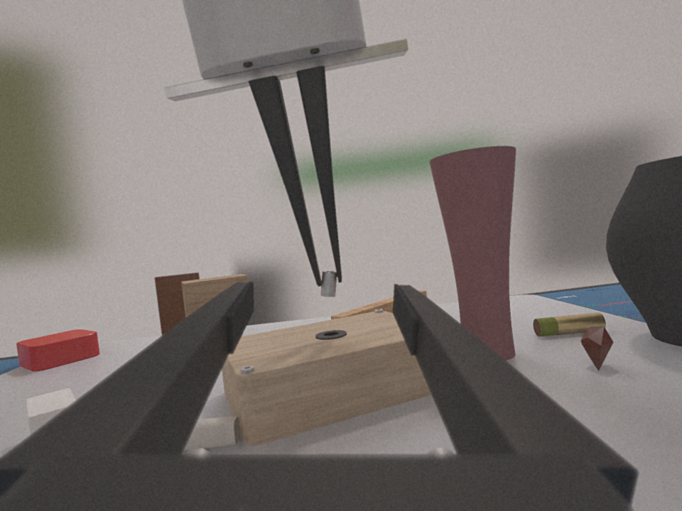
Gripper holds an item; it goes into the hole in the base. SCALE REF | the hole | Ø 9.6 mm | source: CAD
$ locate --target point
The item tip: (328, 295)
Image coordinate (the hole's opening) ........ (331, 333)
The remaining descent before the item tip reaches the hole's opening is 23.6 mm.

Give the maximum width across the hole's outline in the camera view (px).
16 px
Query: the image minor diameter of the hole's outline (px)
4 px
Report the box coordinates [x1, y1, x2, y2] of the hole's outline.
[323, 331, 338, 335]
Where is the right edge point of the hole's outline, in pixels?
(338, 333)
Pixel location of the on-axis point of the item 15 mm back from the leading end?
(329, 271)
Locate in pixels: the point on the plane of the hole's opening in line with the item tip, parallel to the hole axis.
(332, 333)
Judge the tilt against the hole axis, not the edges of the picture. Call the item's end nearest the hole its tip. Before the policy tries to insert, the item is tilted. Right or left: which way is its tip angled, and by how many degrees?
Left, 10 degrees
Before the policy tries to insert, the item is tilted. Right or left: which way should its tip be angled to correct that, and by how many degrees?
Right, 10 degrees
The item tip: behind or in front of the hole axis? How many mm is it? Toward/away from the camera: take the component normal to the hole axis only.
Can't tell exactly from this view: somewhere between 6 mm in front and 6 mm behind. I'd look again from closer, or from another side.
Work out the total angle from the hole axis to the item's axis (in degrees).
10°
